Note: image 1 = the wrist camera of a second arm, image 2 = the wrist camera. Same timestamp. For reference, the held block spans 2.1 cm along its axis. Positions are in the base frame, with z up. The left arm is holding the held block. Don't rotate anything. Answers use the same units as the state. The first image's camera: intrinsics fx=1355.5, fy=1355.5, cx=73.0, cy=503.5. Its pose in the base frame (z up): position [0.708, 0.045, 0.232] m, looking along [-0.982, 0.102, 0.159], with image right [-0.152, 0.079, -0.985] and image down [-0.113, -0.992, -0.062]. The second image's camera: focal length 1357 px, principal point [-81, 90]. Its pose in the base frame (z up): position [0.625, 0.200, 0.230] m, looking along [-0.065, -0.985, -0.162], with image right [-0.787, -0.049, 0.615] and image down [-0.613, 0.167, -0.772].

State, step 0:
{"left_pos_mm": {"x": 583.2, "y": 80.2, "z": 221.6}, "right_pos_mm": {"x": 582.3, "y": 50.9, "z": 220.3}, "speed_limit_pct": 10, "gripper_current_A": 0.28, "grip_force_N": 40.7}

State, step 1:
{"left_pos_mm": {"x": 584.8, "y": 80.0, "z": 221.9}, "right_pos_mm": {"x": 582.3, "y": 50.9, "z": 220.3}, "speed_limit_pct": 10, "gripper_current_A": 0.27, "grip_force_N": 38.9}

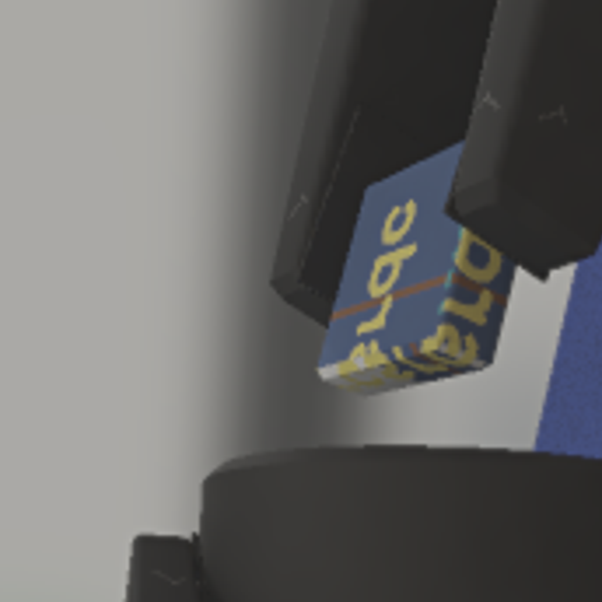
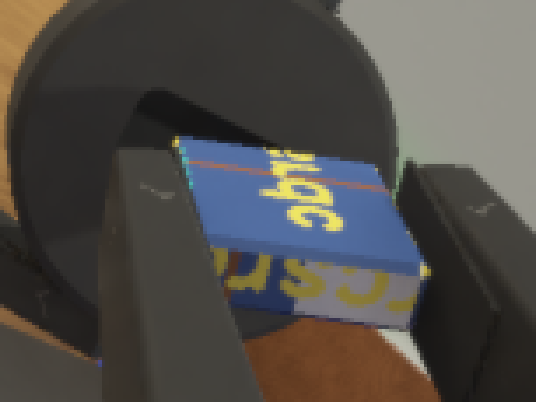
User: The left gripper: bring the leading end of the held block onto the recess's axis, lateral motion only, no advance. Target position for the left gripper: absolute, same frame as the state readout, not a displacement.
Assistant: {"x": 586.3, "y": 80.0, "z": 219.6}
